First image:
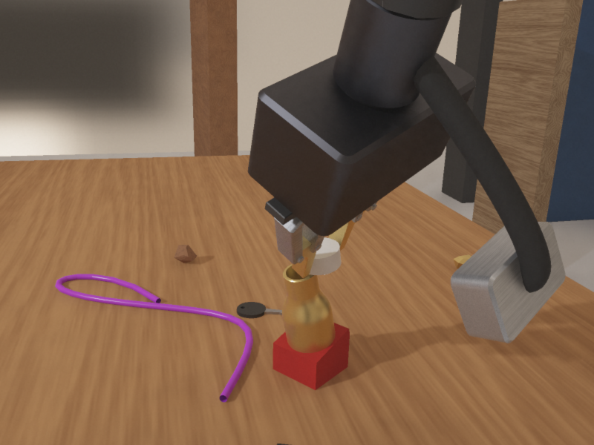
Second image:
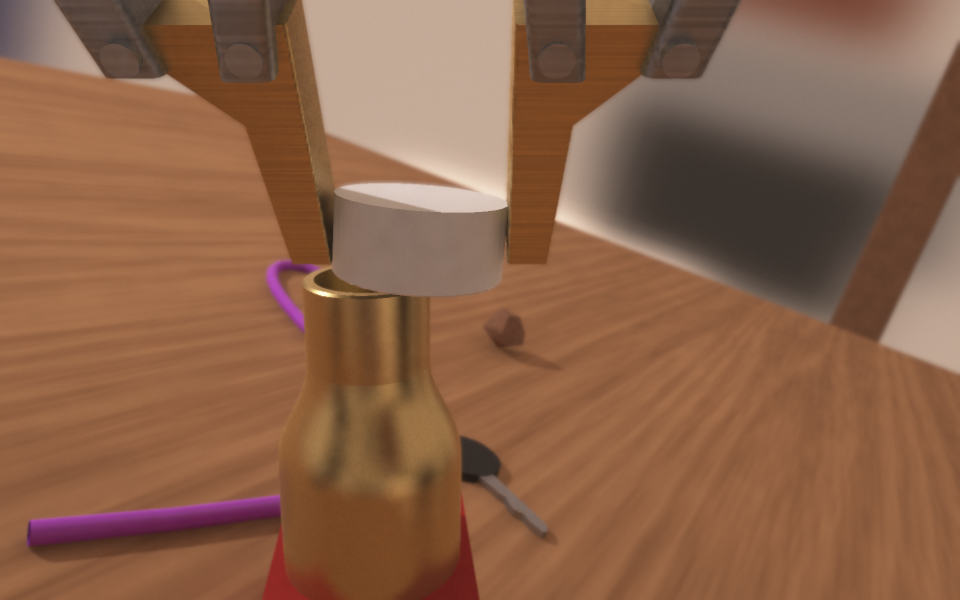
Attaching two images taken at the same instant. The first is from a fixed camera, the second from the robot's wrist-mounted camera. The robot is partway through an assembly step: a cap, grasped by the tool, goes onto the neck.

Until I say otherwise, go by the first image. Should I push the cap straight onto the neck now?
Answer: Not yet. Swing the cap's tail end 2.1° to the left and 3.0° toward the viewer, pivoting on its leading end. Move the cap 1.49 cm to the left and 0.19 cm away from the viewer. Then slide it straight on.
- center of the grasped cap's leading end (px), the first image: [320, 264]
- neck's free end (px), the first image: [299, 271]
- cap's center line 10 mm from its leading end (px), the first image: [319, 251]
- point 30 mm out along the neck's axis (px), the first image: [292, 234]
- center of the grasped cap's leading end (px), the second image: [417, 273]
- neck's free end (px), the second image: [366, 277]
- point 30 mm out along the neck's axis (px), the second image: [362, 106]
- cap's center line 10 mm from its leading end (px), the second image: [421, 213]
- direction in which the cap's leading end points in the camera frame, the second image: [-0.08, 0.96, 0.28]
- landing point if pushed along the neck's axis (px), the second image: [417, 297]
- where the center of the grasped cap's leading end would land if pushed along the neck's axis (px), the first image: [321, 269]
